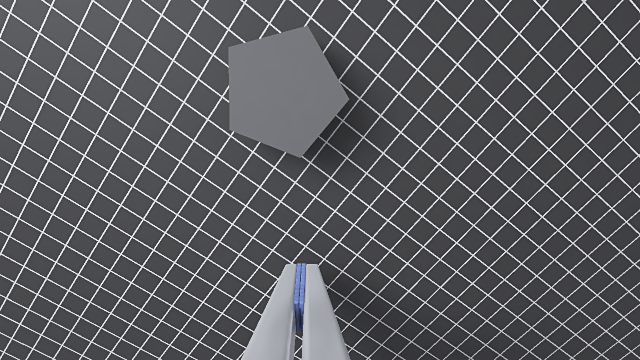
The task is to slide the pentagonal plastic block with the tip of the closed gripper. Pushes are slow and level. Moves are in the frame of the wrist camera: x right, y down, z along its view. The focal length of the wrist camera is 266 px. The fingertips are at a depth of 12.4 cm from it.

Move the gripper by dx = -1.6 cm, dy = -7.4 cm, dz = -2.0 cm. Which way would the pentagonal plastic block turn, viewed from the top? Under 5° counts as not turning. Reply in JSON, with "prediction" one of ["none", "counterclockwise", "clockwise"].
{"prediction": "clockwise"}
